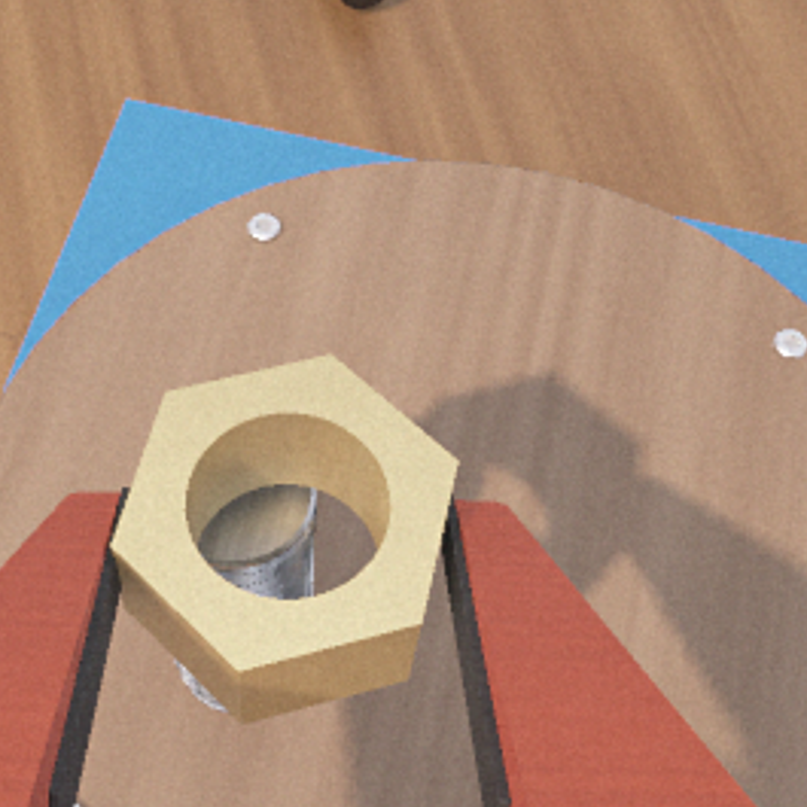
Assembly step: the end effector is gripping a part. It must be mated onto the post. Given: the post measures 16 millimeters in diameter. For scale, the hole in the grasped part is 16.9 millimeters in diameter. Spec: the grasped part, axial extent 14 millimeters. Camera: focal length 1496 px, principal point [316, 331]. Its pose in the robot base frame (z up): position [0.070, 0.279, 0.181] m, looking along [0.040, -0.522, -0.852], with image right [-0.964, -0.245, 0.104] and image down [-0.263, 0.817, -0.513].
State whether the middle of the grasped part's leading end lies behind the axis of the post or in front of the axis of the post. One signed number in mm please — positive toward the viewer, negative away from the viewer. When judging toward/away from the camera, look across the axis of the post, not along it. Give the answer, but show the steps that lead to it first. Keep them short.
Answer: Leading end at [286, 568], post at [234, 489]
Gap along the axis ≈ 2.0 mm
Pushed straight on, it lands at [286, 577]
Its miss has a component of 89.1 px toward the viewer
Scale that way ≈ 9.92 px/mm
Offset = 89.1 / 9.92 = 9.0 mm
So: 9.0
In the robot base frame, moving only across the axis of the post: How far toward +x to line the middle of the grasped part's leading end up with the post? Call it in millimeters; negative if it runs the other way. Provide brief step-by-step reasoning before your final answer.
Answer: Move to the right ≈ -4.7 mm, along [-0.96, -0.27, 0.08]
Move away from the viewer ≈ 9.0 mm, along [0.27, -0.96, -0.02]
x: -4.7 × -0.96 + 9.0 × 0.27 = 6.9 mm
So: 6.9
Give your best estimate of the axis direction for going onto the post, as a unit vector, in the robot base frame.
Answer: [-0.08, 0.00, -1.00]
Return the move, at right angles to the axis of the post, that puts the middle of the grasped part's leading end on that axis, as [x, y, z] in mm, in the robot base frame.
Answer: [6.9, -7.4, -0.6]
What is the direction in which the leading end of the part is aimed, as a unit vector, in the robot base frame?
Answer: [-0.08, 0.00, -1.00]
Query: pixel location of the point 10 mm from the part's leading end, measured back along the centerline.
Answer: [287, 521]
